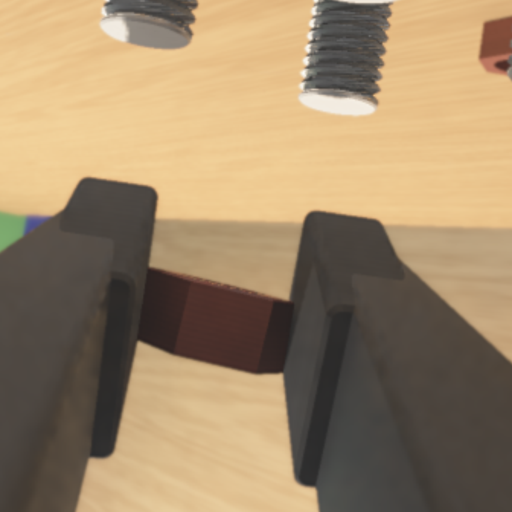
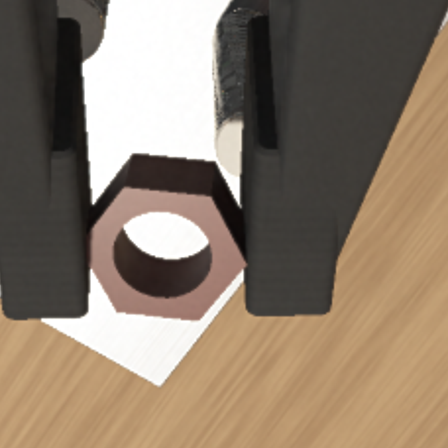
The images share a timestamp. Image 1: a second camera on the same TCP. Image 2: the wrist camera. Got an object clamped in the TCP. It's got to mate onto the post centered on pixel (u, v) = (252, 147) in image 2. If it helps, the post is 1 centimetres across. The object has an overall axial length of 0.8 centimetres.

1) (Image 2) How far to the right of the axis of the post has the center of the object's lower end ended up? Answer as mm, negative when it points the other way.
-10.1
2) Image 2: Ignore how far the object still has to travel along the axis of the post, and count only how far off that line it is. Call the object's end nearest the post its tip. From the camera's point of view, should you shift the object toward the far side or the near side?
The far side
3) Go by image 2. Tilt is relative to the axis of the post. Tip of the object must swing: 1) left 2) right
1
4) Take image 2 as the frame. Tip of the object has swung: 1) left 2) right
2
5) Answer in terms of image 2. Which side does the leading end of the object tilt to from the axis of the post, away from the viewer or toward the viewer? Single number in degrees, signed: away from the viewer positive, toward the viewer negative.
-3
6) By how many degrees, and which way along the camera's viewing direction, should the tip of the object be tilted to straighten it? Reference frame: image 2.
3° away from the camera
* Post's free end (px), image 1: [337, 105]
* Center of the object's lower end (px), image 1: [224, 284]
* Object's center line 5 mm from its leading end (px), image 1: [213, 326]
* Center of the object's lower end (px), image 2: [169, 217]
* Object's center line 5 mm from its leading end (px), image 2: [165, 239]
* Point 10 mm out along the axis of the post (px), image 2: [254, 181]
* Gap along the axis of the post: 23.7 mm
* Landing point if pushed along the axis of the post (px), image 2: [172, 132]
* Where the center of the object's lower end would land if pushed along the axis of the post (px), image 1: [256, 87]
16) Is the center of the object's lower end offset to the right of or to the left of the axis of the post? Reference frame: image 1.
Left
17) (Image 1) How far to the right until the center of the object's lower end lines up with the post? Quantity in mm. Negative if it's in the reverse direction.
9.9
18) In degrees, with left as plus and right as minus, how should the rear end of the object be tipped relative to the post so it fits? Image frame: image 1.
-5°
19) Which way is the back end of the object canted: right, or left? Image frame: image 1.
It's canted left.
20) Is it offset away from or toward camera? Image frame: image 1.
Toward
